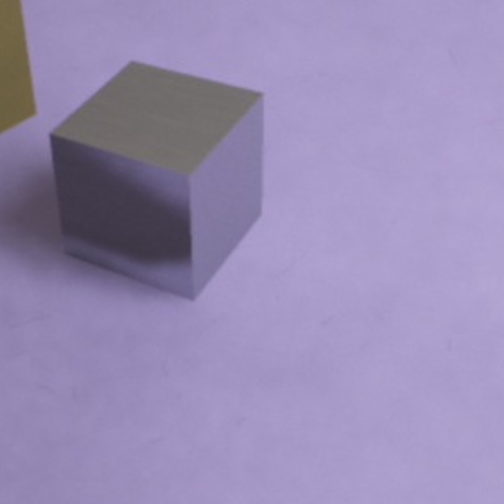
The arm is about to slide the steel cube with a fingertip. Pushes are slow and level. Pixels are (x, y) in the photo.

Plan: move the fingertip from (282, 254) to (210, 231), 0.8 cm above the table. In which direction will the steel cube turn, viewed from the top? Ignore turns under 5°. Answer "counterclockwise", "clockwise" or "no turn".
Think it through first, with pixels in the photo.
In the photo, it goes mostly left.
The center of mass is at (161, 176). Projected to the push's height, it's at (163, 214).
The push's line passes through the center of mass.
Pushing left, through the center of mass, slides it with almost no turn.
Answer: no turn
